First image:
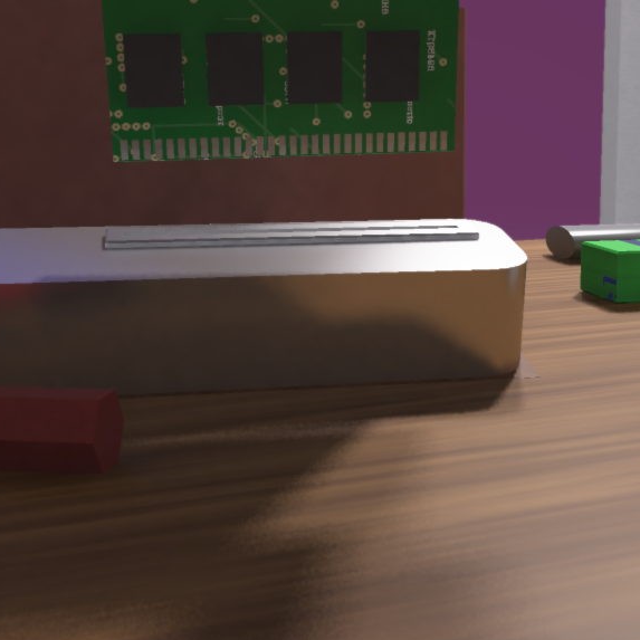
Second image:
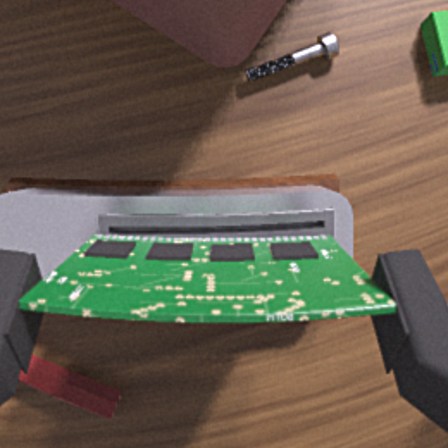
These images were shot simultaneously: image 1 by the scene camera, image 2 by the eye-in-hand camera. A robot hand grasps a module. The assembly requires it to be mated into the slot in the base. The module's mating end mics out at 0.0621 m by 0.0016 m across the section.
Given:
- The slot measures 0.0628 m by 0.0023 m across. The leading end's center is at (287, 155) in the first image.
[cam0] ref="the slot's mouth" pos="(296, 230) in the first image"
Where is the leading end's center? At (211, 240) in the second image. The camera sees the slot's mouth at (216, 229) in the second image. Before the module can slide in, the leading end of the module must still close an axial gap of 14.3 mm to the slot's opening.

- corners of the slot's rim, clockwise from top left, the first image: (126, 232), (454, 225), (457, 228), (126, 235)
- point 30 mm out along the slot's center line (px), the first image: (296, 69)
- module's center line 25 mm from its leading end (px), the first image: (285, 17)
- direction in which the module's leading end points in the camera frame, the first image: [-0.02, 0.92, 0.39]
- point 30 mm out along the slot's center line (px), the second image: (219, 250)
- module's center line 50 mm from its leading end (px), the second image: (205, 309)
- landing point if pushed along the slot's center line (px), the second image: (211, 231)
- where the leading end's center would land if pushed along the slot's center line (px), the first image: (287, 231)
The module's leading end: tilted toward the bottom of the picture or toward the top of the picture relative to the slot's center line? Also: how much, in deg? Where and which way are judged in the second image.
up, 3.1°
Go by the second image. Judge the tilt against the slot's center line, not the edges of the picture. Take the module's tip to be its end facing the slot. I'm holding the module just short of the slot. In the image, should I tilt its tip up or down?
Down
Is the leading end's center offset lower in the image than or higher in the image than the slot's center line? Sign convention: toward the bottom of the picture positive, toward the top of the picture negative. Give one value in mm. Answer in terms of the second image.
+1
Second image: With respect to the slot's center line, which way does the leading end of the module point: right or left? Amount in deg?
right, 1.6°
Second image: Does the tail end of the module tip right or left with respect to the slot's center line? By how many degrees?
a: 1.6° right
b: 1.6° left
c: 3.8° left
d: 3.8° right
b
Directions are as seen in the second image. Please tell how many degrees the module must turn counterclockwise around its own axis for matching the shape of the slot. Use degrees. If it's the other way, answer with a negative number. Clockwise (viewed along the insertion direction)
+1.4
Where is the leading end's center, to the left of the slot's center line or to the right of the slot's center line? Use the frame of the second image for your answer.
left
